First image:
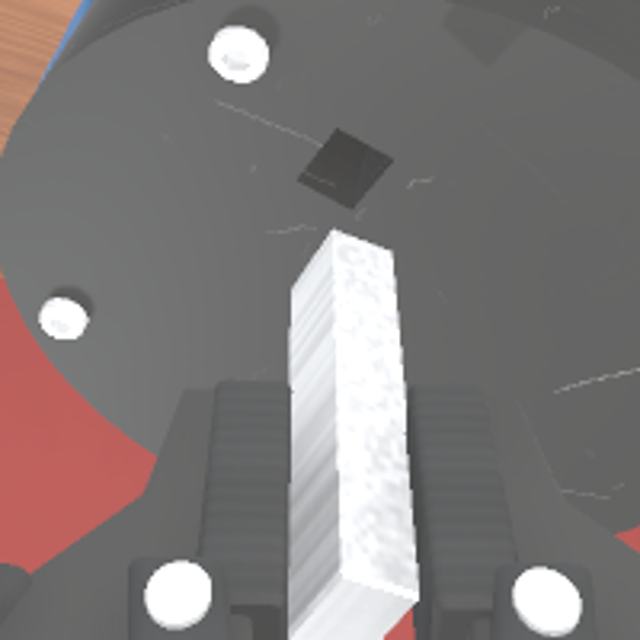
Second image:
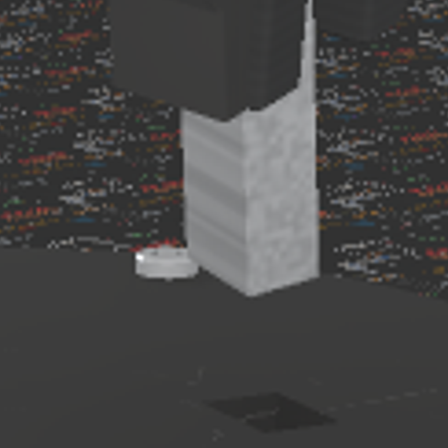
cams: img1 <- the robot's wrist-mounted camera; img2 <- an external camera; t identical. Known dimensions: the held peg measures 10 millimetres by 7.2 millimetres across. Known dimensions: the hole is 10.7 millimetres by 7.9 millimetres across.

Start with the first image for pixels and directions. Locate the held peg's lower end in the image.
(341, 268)
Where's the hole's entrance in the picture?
(344, 170)
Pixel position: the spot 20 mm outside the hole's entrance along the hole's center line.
(311, 306)
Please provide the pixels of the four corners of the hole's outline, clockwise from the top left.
(337, 127), (395, 159), (351, 210), (295, 180)
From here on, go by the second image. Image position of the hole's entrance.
(270, 412)
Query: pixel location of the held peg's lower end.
(252, 269)
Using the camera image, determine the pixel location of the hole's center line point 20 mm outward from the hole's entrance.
(274, 199)
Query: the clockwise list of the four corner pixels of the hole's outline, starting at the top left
(202, 402), (276, 392), (341, 422), (264, 433)
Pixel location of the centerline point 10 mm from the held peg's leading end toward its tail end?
(248, 168)
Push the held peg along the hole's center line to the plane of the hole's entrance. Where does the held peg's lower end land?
(249, 415)
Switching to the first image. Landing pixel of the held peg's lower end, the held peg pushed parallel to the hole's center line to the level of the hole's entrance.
(360, 178)
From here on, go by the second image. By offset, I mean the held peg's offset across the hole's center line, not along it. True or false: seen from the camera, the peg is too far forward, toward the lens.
True
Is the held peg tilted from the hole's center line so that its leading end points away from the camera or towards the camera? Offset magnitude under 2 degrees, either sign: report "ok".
away
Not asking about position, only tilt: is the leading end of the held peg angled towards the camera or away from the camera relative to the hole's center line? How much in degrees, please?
12 degrees away
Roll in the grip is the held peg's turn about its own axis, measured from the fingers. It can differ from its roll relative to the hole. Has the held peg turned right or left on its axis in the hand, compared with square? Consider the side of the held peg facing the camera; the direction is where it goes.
left
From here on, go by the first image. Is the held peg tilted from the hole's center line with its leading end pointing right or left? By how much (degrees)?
11 degrees left
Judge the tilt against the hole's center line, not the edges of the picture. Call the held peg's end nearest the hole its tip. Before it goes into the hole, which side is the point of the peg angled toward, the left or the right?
It's angled toward the left.
